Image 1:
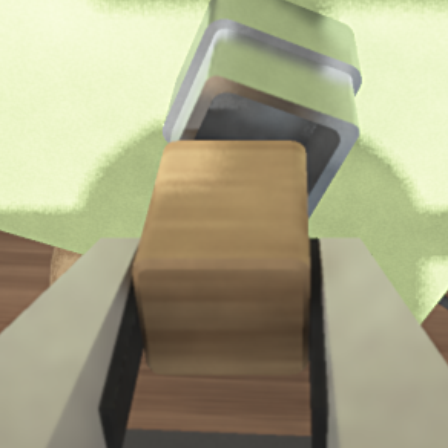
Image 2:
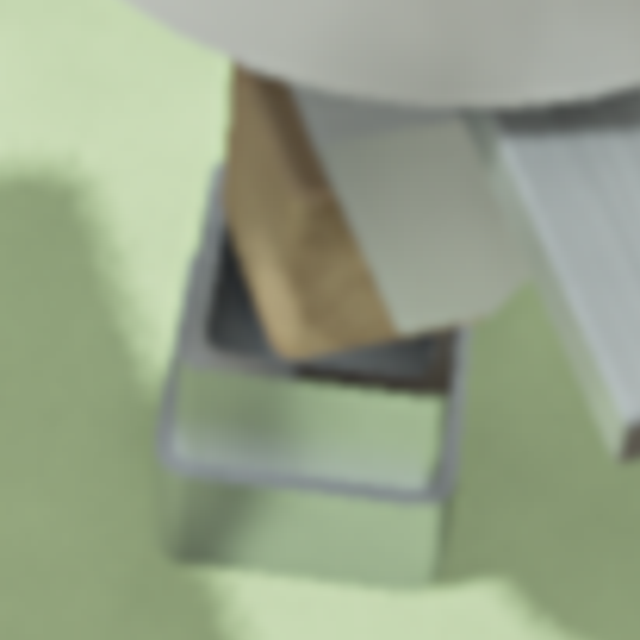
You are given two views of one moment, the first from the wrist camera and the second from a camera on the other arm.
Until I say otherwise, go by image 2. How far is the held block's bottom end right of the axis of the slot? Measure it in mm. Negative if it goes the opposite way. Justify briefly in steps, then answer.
Leading end at (353, 257), slot at (328, 275)
Gap along the axis ≈ 6.2 mm
Pushed straight in, it lands at (349, 295)
Its miss has a component of 23.1 px right
Scale that way ≈ 9.66 px/mm
Offset = 23.1 / 9.66 = 2.4 mm
=> 2.4

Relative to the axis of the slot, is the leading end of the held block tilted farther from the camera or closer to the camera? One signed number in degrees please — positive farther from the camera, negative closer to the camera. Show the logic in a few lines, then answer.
Leading end at (353, 257)
10 mm back along its center line: (361, 193)
If it were straight, that would be at (361, 193)
The difference has a component of 0.0 px farther from the camera
At about 7.73 px/mm, that's 0.0 / 7.73 = 0.0 mm
Its rear end leans asin(0.0 / 10) = 0° that way
=> 0

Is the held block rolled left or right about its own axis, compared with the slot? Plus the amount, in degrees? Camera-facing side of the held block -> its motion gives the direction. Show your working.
Across its leading end, its midline runs from (254, 277) to (451, 238)
Matched to the slot, that would run from (251, 244) to (456, 271)
So it's rolled about 24° right
=> 24 degrees right
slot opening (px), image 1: (256, 161)
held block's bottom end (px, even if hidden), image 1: (237, 191)
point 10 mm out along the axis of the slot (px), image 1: (254, 202)
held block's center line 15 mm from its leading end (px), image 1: (229, 263)
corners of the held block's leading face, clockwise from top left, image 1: (169, 141), (300, 141), (299, 237), (178, 237)
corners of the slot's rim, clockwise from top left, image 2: (230, 175), (449, 204), (431, 380), (201, 350)
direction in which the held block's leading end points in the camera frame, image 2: [-0.07, 0.64, 0.77]
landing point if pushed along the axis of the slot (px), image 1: (239, 166)
